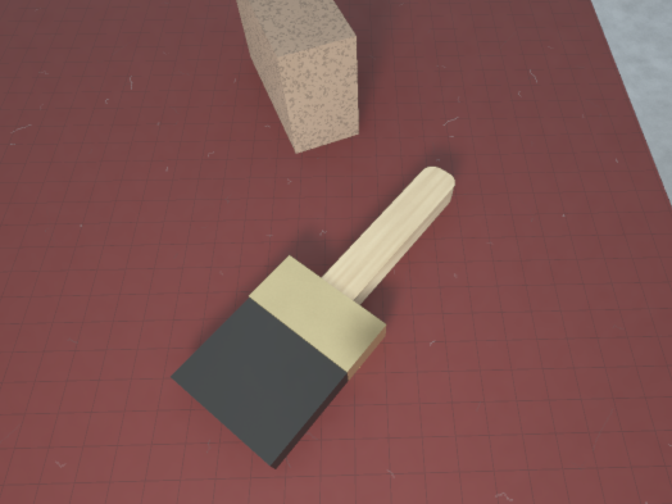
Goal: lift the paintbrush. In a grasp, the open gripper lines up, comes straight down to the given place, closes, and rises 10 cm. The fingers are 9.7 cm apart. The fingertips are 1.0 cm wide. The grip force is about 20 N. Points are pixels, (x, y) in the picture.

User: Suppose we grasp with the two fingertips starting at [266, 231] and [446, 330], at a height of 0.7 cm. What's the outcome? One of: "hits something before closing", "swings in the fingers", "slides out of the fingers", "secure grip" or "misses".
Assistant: secure grip
